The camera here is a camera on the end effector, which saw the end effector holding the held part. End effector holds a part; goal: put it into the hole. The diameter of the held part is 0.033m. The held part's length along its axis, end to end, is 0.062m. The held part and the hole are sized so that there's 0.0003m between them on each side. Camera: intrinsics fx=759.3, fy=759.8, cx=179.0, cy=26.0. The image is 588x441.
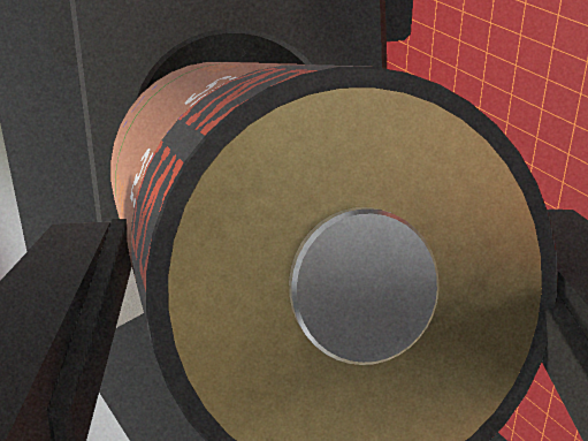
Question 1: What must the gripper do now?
Tilt the part's tail end 11° left and 15° away from the camera, pivoting on its leading end. Shift the part 2.8 mm right and 0.6 mm toward the camera. Then slide it straight in.
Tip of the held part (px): (216, 167)
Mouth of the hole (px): (232, 126)
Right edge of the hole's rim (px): (328, 125)
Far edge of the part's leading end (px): (224, 274)
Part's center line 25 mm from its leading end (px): (253, 196)
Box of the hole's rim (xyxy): [138, 34, 328, 213]
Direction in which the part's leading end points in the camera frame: [-0.13, 0.04, 0.99]
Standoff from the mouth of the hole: 16.8 mm
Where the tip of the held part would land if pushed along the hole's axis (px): (216, 129)
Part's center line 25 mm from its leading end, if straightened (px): (216, 248)
